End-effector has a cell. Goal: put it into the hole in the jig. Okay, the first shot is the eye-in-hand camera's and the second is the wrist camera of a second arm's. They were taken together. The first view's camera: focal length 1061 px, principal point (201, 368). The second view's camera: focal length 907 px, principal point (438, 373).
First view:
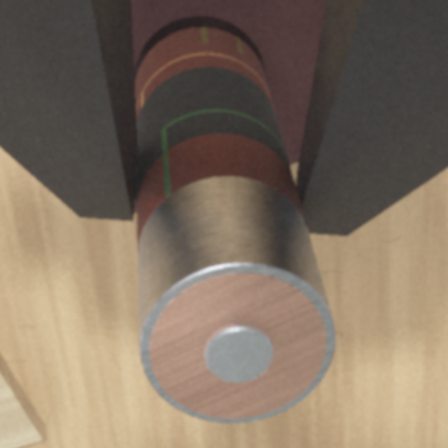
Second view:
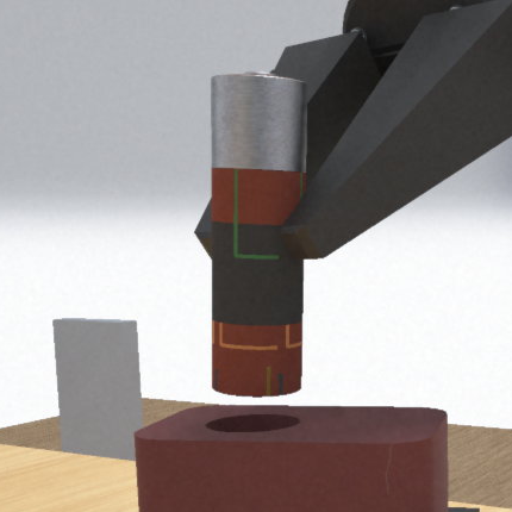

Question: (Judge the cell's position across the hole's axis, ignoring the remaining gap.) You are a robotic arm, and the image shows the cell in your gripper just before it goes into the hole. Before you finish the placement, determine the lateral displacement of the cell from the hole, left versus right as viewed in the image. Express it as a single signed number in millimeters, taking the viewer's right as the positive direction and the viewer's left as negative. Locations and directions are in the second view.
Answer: +1 mm

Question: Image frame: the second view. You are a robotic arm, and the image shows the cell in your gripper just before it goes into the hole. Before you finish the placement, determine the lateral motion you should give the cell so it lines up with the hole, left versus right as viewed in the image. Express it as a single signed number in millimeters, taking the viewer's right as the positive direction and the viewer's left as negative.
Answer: -1 mm

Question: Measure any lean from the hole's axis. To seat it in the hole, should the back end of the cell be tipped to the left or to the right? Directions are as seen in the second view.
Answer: left

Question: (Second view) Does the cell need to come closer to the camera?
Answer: Yes.

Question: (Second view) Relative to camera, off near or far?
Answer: Far

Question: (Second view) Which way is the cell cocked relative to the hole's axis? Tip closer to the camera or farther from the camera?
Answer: farther
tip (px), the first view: (200, 92)
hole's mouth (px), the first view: (200, 82)
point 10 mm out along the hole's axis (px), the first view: (199, 106)
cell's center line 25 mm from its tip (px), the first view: (210, 161)
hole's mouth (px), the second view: (253, 422)
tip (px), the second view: (257, 388)
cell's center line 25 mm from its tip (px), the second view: (258, 282)
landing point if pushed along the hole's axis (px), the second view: (258, 421)
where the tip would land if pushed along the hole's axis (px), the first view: (201, 73)
